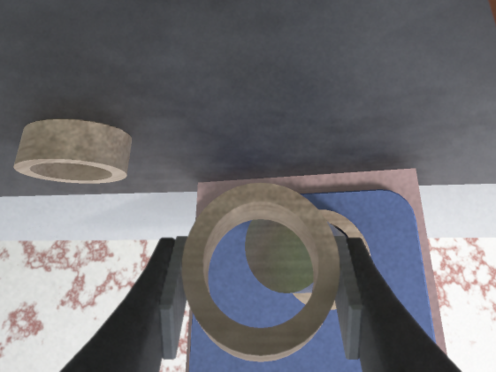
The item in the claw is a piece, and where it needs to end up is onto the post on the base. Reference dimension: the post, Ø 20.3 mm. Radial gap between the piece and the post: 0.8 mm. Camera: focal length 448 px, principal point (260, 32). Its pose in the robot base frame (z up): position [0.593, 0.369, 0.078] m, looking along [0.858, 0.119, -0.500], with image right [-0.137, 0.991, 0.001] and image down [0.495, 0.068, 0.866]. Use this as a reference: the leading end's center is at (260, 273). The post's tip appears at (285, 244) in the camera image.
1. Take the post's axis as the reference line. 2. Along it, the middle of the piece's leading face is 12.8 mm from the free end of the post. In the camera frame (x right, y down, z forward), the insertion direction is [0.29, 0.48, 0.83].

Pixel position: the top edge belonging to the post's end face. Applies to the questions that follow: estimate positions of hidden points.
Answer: (284, 199)
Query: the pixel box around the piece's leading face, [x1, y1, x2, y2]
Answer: [188, 201, 332, 360]
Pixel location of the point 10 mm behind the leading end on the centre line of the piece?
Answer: (260, 260)
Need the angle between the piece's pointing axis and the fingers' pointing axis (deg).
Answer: 56 deg
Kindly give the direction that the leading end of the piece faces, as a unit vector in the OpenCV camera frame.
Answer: [0.00, 0.65, 0.76]
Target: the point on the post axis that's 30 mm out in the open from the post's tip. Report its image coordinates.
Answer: (245, 229)
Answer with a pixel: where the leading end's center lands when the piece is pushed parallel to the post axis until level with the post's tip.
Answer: (276, 275)
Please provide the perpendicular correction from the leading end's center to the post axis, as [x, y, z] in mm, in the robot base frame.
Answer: [-0.9, 2.0, -6.5]
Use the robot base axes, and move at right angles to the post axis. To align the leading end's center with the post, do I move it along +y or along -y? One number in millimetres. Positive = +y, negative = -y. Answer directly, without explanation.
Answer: 2
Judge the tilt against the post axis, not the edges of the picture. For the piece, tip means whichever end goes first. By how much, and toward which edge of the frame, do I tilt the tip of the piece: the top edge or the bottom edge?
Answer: 11° toward the top edge
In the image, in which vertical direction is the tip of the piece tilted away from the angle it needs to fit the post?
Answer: Down
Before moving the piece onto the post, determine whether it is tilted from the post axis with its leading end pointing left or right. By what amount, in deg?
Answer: left, 16 deg
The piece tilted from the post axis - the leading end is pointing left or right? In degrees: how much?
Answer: left, 16 deg
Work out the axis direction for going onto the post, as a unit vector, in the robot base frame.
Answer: [0.91, 0.42, 0.00]
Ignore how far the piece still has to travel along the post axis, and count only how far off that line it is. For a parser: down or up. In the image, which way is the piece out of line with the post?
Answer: down
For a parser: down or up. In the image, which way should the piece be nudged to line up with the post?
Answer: up
